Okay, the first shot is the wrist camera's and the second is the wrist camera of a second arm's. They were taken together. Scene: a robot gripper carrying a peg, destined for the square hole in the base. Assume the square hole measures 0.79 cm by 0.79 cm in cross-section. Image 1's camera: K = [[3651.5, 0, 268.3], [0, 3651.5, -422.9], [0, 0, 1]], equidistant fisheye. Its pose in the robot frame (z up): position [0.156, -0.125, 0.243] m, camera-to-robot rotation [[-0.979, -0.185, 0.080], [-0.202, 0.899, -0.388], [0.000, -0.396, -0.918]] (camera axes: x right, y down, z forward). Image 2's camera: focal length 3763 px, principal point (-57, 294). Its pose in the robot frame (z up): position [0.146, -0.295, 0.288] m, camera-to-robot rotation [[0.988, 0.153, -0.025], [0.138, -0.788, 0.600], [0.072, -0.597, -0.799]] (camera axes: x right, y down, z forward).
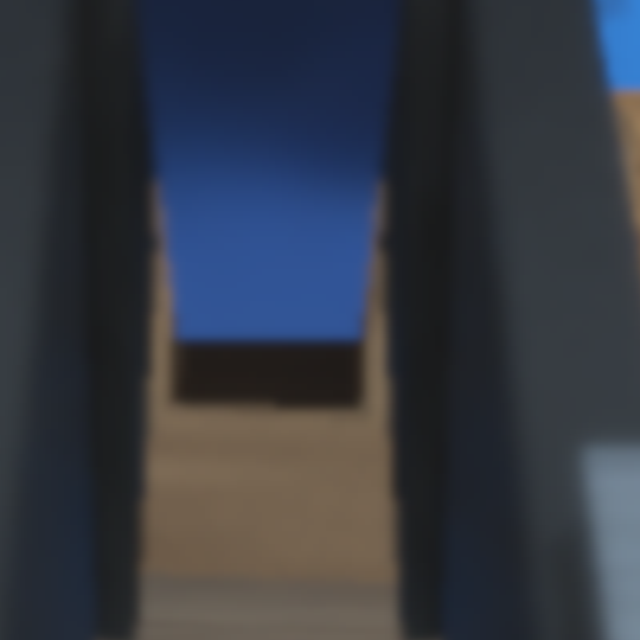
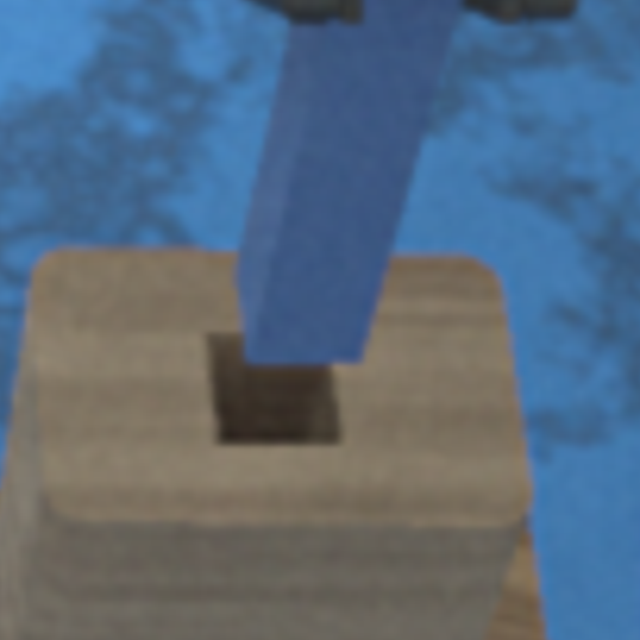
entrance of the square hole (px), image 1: (269, 311)
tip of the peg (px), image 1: (268, 250)
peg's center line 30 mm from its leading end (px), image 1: (268, 35)
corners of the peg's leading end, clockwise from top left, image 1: (178, 163), (358, 163), (360, 338), (177, 338)
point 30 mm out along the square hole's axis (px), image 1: (269, 125)
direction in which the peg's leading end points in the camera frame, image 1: [0.00, 0.40, 0.92]
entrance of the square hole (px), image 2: (275, 390)
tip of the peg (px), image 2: (297, 318)
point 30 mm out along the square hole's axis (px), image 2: (351, 84)
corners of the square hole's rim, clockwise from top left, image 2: (208, 338), (332, 340), (343, 442), (218, 440)
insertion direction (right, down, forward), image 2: [-0.07, 0.60, 0.80]
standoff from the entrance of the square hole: 8.5 mm
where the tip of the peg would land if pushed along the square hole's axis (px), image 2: (277, 398)
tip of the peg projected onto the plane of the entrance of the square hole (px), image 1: (268, 296)

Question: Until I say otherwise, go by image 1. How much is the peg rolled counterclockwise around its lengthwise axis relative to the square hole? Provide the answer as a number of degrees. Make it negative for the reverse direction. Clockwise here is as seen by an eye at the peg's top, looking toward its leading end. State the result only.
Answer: 2

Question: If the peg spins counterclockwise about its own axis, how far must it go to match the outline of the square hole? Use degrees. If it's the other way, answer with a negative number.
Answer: -2

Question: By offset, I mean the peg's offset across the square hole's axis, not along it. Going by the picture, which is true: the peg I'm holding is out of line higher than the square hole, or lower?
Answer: higher

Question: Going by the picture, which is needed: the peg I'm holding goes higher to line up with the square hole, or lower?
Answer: lower
